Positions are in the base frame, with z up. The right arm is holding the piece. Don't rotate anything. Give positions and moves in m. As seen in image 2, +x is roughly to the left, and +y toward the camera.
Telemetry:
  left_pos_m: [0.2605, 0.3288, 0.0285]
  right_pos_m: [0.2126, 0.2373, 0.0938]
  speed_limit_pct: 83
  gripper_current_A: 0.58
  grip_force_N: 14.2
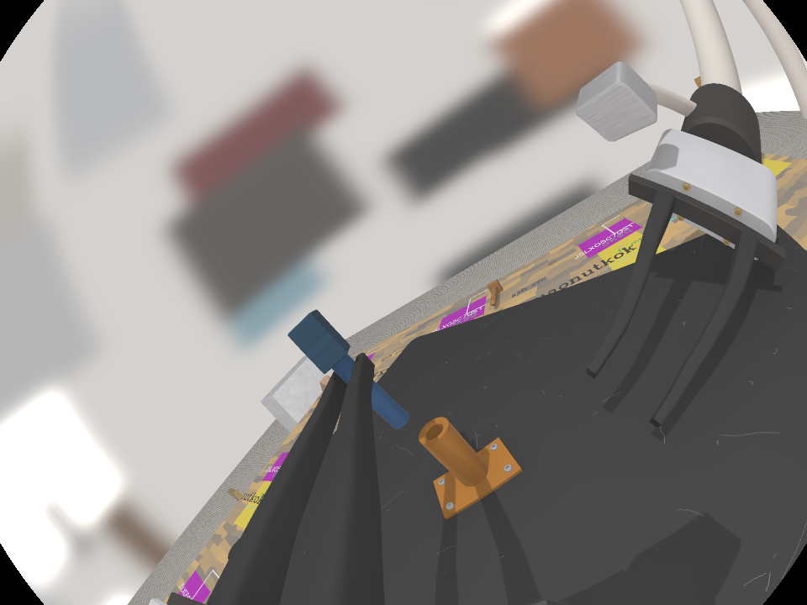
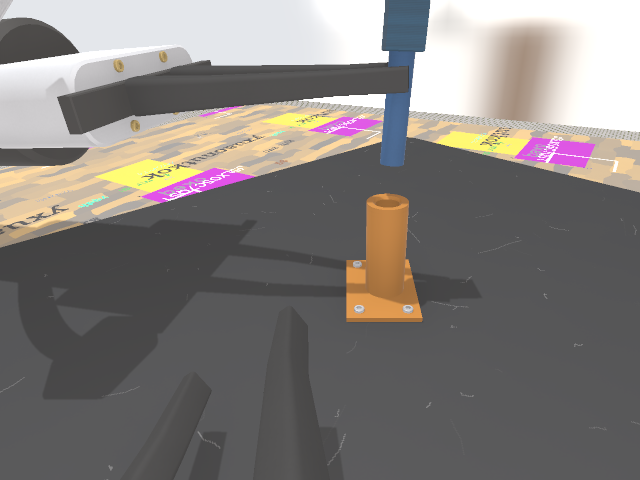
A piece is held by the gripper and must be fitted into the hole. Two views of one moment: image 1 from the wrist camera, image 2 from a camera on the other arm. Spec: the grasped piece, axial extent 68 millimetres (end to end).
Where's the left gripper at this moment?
[0.2605, 0.3288, 0.0285]
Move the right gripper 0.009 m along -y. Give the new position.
[0.2126, 0.2283, 0.0938]
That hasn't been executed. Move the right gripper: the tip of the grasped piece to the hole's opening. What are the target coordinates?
[0.2138, 0.2467, 0.0803]
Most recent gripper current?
0.58 A
